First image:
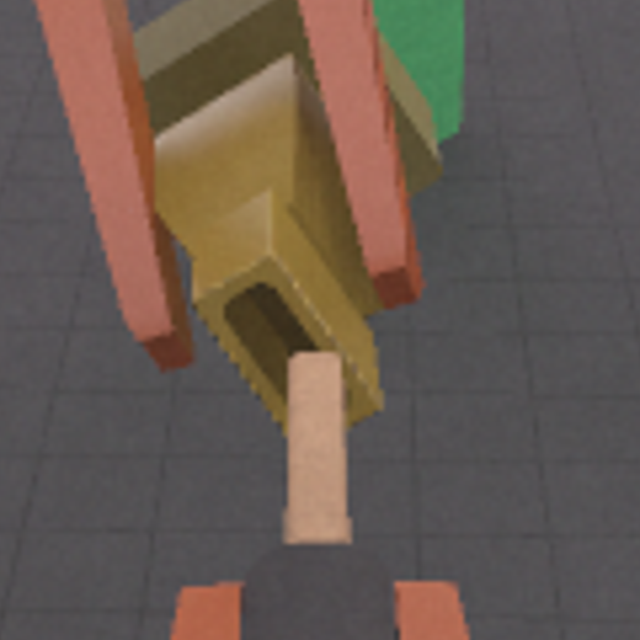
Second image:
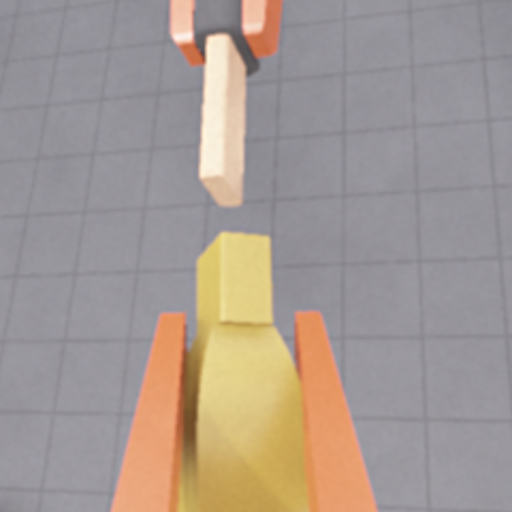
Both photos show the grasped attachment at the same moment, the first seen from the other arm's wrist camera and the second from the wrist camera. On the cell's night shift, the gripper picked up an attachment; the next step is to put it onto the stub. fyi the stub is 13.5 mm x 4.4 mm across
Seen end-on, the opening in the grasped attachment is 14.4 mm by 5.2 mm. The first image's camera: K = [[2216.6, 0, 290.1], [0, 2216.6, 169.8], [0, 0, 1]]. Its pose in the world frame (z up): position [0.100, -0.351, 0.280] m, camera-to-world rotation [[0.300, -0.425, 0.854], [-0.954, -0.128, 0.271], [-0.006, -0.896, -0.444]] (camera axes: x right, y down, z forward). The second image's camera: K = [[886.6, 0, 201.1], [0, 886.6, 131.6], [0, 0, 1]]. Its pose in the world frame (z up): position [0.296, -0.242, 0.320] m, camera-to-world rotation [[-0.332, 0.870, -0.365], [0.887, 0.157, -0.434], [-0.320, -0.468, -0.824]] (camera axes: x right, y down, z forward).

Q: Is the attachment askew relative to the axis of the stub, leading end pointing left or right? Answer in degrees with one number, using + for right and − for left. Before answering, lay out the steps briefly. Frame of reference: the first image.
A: Leading end at [287, 356]
50 mm back along its center line: [279, 153]
If it were straight, that would be at [288, 116]
The difference has a component of 9.6 px left
At about 9.41 px/mm, that's 9.6 / 9.41 = 1.0 mm
Its rear end leans asin(1.0 / 50) = 1° that way, so its leading end points right
Answer: 1
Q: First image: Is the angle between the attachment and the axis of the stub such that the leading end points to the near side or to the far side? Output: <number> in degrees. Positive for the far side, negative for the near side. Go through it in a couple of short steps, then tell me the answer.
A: Leading end at [287, 356]
50 mm back along its center line: [279, 153]
If it were straight, that would be at [288, 116]
The difference has a component of 36.8 px to the far side
At about 8.55 px/mm, that's 36.8 / 8.55 = 4.3 mm
Its rear end leans asin(4.3 / 50) = 5° that way, so its leading end points to the near side
Answer: -5
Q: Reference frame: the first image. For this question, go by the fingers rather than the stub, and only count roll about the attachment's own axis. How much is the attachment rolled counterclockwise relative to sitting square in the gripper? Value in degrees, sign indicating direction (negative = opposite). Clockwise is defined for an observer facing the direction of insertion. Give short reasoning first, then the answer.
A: Across its leading end, its midline runs from [245, 381] to [329, 331]
Square in the fingers, that would run from [239, 369] to [335, 342]
So it's rolled about 16° clockwise
Answer: -16
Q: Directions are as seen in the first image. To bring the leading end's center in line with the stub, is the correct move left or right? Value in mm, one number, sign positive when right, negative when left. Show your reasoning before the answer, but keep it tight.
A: Leading end at [287, 356], stub at [315, 424]
Gap along the axis ≈ 11.1 mm
Pushed straight on, it lands at [287, 425]
Its miss has a component of 28.6 px left
Scale that way ≈ 12.35 px/mm
Offset = 28.6 / 12.35 = 2.3 mm
Answer: 2.3
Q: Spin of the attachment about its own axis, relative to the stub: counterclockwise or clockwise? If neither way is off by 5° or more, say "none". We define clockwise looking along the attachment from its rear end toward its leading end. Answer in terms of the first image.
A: Clockwise
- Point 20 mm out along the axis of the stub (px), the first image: [313, 304]
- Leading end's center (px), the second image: [231, 248]
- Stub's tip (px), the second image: [221, 191]
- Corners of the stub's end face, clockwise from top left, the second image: [198, 176], [222, 174], [243, 204], [220, 206]
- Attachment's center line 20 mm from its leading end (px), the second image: [233, 365]
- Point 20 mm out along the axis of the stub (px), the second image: [217, 298]
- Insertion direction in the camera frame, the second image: [0.05, -0.88, 0.47]
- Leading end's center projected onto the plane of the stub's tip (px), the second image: [233, 190]
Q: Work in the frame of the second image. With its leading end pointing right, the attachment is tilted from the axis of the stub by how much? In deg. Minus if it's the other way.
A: -3
